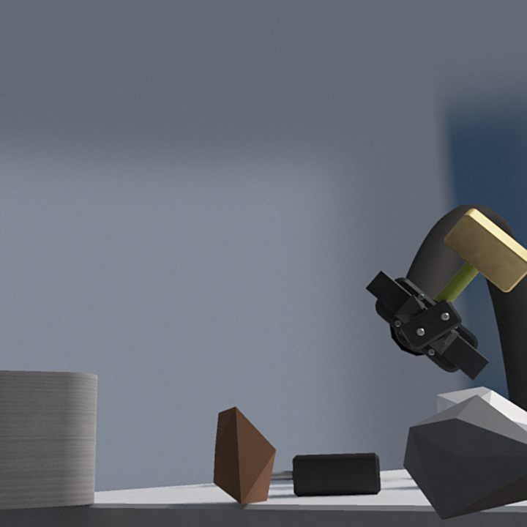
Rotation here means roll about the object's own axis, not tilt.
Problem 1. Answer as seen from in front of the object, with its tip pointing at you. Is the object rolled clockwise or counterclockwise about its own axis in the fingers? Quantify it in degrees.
16.5° clockwise
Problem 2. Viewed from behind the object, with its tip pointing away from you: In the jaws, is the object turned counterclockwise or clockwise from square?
counterclockwise
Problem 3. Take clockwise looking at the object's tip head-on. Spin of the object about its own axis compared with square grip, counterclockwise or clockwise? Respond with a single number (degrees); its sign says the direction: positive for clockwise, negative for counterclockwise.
16.5
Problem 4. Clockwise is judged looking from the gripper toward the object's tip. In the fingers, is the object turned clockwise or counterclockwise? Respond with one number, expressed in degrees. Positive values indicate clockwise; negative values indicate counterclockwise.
-16.5
